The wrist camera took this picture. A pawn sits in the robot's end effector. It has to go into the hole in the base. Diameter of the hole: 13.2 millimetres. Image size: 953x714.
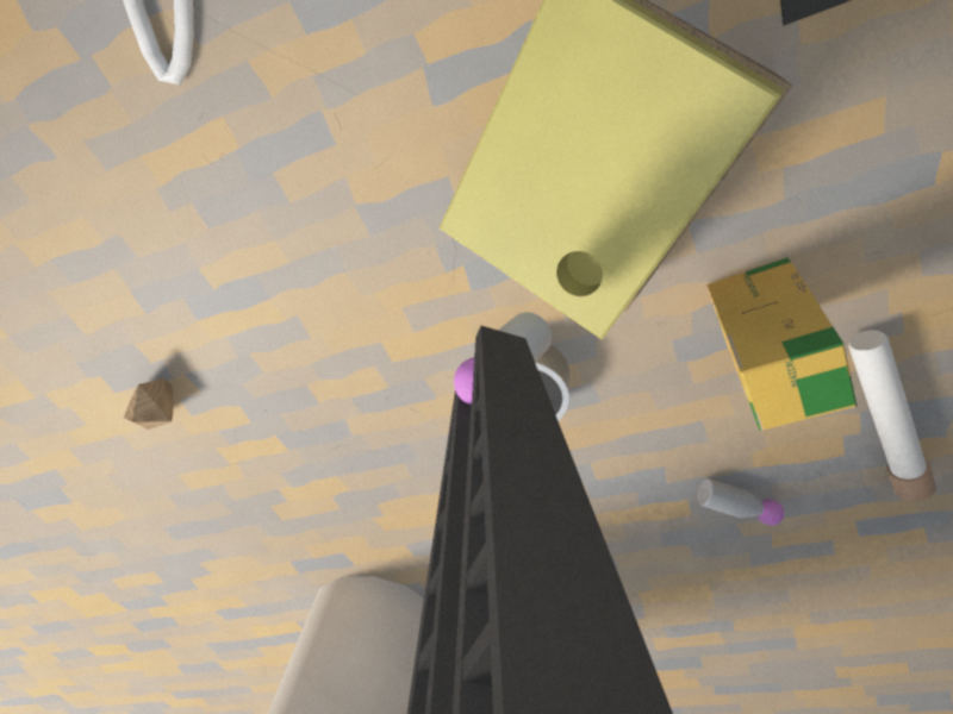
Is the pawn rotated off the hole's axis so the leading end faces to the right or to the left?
Right
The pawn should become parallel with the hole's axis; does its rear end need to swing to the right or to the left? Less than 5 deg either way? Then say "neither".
neither
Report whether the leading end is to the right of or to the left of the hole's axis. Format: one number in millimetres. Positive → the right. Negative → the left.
-6.2
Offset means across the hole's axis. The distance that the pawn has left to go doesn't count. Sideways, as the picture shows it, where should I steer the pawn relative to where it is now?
Further right
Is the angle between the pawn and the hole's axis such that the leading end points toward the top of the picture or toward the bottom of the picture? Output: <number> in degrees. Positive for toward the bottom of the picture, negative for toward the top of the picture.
1
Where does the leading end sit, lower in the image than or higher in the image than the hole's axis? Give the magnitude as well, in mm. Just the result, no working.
10.8 mm lower
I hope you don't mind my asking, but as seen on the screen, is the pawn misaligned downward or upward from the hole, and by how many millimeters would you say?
Downward, 10.8 mm
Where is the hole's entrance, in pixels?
(579,274)
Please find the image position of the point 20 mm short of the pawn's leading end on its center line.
(498,362)
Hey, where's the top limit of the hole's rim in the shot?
(581,251)
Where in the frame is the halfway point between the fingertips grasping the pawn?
(490,360)
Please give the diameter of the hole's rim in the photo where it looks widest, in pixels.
47
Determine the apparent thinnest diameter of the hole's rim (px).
44
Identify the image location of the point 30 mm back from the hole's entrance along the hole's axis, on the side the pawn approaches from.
(543,310)
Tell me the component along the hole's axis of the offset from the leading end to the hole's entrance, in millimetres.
20.8
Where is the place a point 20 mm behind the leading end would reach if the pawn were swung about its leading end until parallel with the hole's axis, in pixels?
(501,364)
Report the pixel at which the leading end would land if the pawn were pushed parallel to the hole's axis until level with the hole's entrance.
(555,306)
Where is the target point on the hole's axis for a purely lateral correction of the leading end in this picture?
(555,298)
